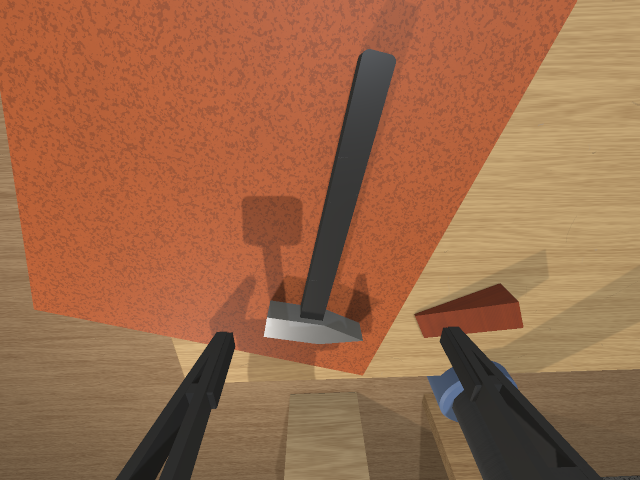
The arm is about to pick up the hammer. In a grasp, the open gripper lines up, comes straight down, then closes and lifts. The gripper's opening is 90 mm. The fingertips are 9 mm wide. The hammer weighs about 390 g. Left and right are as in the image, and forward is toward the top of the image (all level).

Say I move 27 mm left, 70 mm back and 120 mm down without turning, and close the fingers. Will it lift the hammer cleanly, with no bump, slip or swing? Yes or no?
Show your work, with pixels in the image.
Open fingertips: [246, 295] and [344, 293]
Their height above the table: 14 mm
Way in: clear.
The fingers overlap it by 4 mm from their tips.
Width at the pads: 21 mm
Once gripped, the pads press on it head-on.
Weight: about 390 g
Center of mass: [309, 311], 23 mm horizontally from the middle of where it's gripped
The pads can hold that.
Answer: Yes

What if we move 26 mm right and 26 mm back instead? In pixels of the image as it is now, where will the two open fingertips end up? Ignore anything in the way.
[296, 377] and [483, 372]

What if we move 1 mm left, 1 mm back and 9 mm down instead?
[238, 325] and [430, 321]
